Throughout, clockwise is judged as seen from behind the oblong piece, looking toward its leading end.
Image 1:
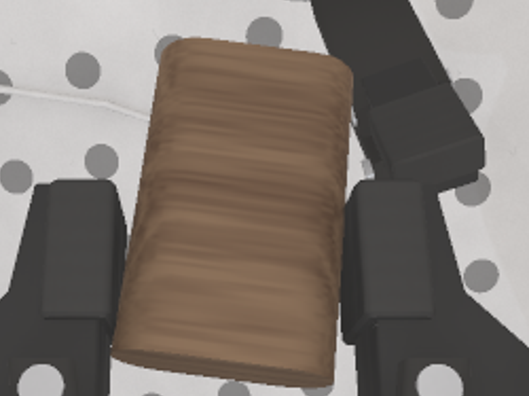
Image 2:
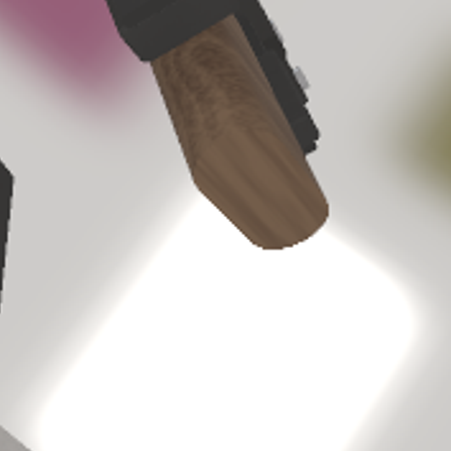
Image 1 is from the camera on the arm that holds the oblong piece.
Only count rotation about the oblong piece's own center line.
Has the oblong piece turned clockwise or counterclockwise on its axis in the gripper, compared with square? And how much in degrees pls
clockwise, 3 degrees
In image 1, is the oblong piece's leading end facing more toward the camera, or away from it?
away
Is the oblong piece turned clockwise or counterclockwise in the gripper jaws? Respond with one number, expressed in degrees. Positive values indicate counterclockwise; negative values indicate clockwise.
-3
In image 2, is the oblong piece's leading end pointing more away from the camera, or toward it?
toward
